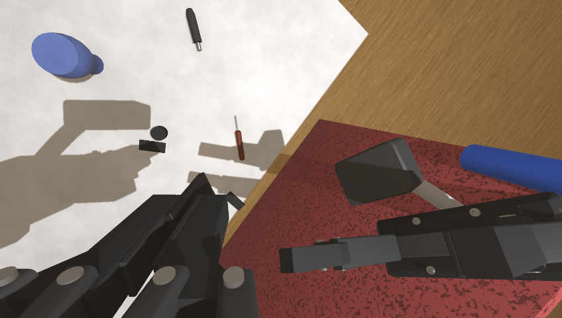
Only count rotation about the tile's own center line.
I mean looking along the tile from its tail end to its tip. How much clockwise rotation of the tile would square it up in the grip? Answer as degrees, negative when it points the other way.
20

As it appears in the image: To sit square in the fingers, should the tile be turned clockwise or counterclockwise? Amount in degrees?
20 degrees clockwise
